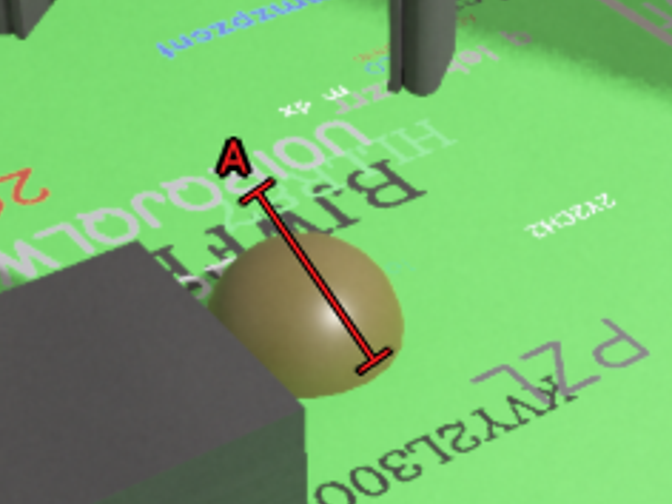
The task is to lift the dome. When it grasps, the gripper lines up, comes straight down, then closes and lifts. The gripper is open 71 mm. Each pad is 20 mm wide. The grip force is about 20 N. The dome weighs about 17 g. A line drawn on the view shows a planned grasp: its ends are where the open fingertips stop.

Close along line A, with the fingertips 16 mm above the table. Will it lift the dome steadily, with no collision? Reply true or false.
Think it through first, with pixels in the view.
Open fingertips: (256, 191) and (374, 360)
Way in: clear.
The fingers overlap it by 8 mm from their tips.
They meet a corner or a slope.
That's too steep for friction to hold.
Answer: false
